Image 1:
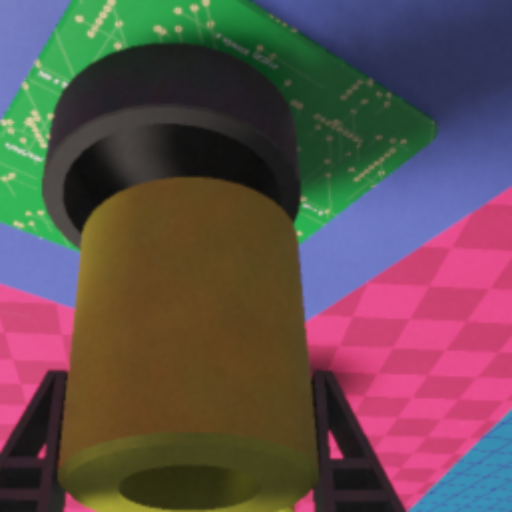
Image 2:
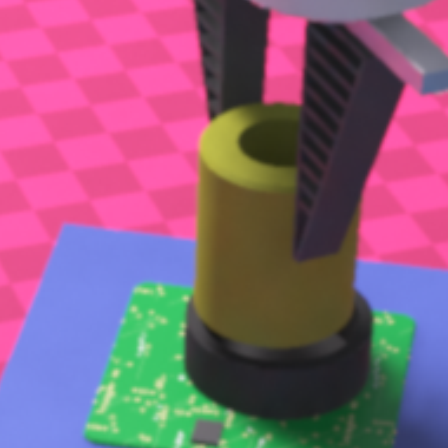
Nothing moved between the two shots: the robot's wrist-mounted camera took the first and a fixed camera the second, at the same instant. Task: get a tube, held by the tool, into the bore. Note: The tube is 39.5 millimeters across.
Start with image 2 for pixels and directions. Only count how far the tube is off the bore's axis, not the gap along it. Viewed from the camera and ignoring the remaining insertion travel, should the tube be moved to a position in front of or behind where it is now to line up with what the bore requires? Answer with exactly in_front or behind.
behind
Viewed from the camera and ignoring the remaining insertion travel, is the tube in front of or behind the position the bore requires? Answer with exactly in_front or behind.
in_front
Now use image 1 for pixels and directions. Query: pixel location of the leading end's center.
(190,251)
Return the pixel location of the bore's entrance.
(172,206)
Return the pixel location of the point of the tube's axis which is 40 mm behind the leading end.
(189,458)
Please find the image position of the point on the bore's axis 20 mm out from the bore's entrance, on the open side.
(169,296)
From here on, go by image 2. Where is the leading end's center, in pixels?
(273,300)
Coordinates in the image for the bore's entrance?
(279,314)
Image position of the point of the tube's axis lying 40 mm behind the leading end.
(282,161)
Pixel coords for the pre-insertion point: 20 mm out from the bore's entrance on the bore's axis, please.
(284,247)
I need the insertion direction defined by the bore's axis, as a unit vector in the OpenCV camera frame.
[-0.01, 0.76, 0.64]
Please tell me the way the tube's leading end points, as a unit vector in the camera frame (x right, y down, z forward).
[-0.01, 0.76, 0.65]
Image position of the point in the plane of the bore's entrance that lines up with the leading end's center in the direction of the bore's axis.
(271,325)
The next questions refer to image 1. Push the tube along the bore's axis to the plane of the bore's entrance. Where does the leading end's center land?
(191,219)
